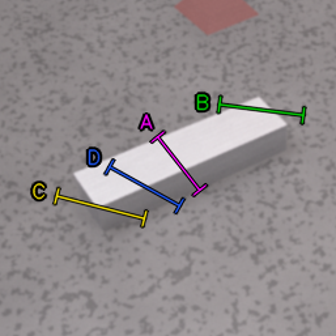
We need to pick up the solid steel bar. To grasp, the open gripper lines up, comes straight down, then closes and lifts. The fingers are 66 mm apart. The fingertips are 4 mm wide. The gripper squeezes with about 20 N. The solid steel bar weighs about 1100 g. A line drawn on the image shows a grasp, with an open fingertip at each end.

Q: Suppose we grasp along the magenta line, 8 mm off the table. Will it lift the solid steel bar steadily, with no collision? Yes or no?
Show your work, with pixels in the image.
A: Open fingertips: (157, 137) and (199, 190)
Way in: clear.
The fingers overlap it by 17 mm from their tips.
Width at the pads: 38 mm
Once gripped, the pads press on it head-on.
Weight: about 1100 g
Center of mass: (185, 161), 4 mm horizontally from the middle of where it's gripped
The pads can hold that.
Answer: Yes
